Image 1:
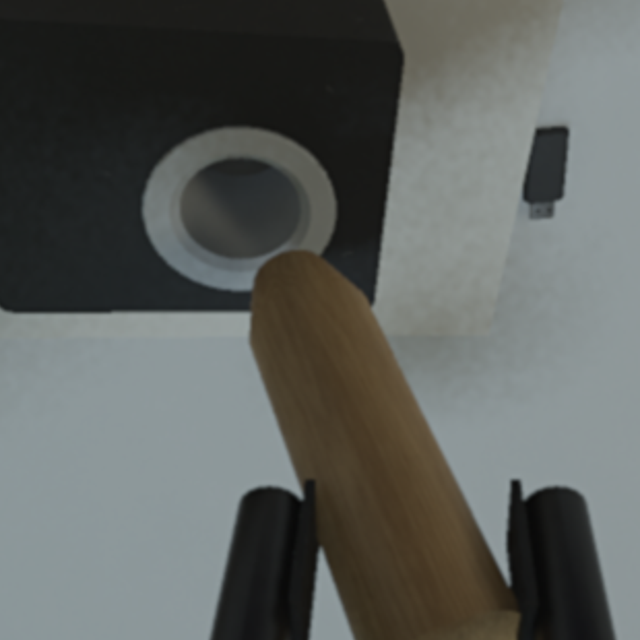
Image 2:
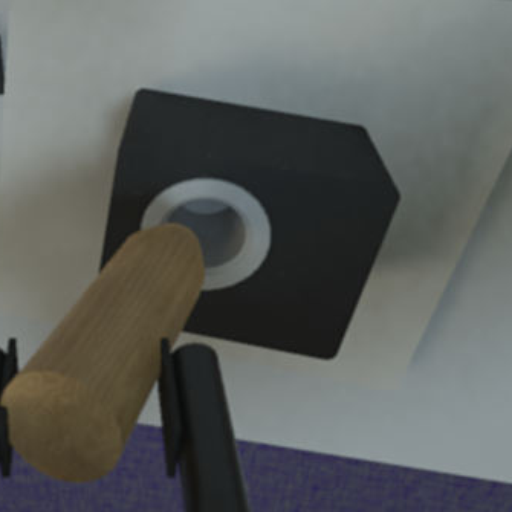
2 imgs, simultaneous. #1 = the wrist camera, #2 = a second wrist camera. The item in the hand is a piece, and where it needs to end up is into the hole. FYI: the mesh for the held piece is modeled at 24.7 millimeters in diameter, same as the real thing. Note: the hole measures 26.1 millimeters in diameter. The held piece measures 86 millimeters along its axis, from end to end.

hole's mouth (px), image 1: (241,215)
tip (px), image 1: (290,279)
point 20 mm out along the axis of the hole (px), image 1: (242,269)
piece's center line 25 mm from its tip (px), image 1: (326,364)
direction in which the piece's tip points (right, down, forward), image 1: [-0.36, -0.67, 0.65]
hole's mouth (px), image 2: (204,237)
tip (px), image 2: (174,247)
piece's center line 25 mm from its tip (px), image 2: (150,285)
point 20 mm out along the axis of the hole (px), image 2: (204,272)
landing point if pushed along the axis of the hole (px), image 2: (176,219)
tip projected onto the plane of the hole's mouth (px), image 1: (286,233)

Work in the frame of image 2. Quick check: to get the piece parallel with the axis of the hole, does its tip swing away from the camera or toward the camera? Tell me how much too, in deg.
toward, 7°

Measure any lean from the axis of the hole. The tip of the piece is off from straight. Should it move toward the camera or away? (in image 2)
toward

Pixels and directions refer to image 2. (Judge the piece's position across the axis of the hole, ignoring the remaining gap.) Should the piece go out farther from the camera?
Yes

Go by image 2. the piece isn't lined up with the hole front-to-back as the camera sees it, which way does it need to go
back, away from the camera

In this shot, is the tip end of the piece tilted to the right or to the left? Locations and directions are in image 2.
It's tilted to the right.

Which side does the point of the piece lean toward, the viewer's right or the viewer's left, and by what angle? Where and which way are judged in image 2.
The viewer's right, 12°

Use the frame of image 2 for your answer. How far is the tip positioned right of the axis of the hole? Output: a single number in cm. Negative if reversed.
-0.90

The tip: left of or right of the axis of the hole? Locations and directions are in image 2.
left

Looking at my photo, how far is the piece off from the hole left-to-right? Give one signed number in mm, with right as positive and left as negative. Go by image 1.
+9.4 mm

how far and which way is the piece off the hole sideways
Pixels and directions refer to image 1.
9.4 mm right

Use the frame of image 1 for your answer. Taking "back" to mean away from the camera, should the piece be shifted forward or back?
forward

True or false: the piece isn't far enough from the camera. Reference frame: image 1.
False
